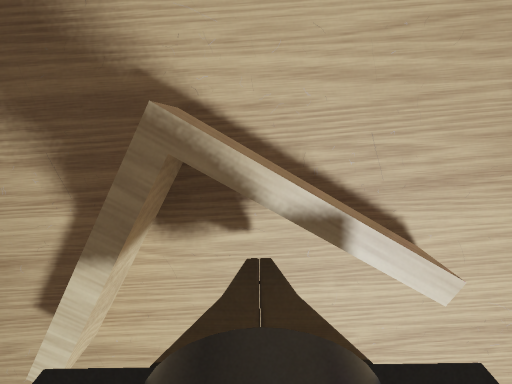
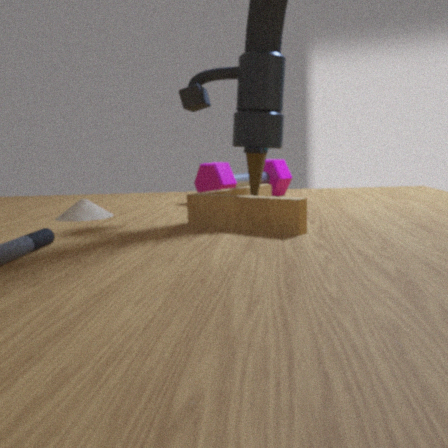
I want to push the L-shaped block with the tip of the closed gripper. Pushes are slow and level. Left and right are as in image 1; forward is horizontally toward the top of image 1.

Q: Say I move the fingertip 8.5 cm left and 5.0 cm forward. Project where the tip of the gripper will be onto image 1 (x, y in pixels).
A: (63, 159)

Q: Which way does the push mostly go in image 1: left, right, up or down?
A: left

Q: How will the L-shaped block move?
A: It slides along with almost no turn.
